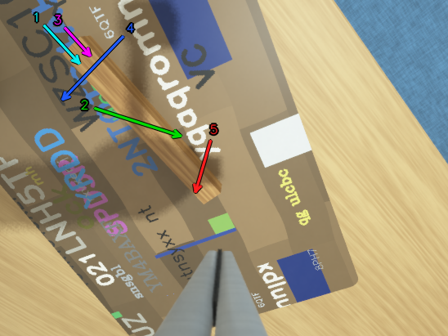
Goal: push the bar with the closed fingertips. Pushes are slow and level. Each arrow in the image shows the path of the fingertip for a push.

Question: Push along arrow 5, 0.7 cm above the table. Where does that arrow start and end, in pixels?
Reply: From (210, 140) to (195, 191)

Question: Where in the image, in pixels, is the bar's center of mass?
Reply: (151, 127)

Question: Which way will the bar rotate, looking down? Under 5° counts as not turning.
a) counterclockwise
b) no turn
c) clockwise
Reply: c
